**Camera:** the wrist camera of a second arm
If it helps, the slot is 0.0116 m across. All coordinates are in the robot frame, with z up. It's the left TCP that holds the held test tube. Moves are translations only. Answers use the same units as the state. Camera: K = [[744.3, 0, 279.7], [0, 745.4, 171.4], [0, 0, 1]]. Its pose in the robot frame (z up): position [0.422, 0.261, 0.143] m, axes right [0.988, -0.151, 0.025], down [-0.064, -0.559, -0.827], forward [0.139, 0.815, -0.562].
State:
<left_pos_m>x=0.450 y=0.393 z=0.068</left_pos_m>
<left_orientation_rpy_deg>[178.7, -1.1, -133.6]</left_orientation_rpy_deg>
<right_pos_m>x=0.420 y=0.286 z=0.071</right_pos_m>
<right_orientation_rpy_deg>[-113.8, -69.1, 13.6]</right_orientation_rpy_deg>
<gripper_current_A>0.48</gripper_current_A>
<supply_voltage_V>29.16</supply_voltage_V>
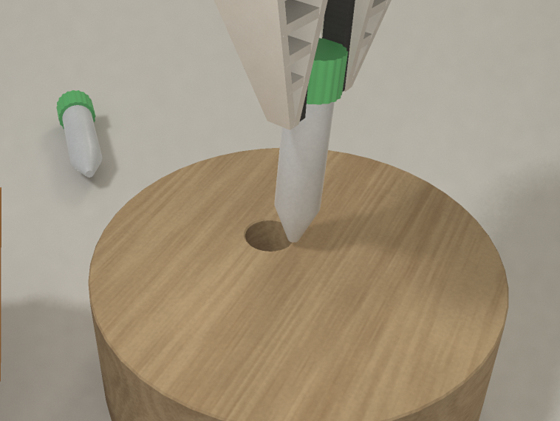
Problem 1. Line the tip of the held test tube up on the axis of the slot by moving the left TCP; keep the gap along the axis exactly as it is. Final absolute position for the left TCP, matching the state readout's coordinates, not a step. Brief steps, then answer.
Now at x=0.450 y=0.393 z=0.068
Move by x=-0.005 y=0.005 z=0.000
x: 0.450 - 0.005 = 0.445
y: 0.393 + 0.005 = 0.398
z: 0.068 + 0.000 = 0.068
Answer: x=0.445 y=0.398 z=0.068
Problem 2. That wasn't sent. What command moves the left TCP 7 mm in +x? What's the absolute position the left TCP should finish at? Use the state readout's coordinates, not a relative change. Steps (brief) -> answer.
Now at x=0.450 y=0.393 z=0.068
Move by x=0.007 y=0.000 z=0.000
x: 0.450 + 0.007 = 0.457
y: 0.393 + 0.000 = 0.393
z: 0.068 + 0.000 = 0.068
Answer: x=0.457 y=0.393 z=0.068
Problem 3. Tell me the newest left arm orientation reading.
[178.7, -1.1, -133.6]
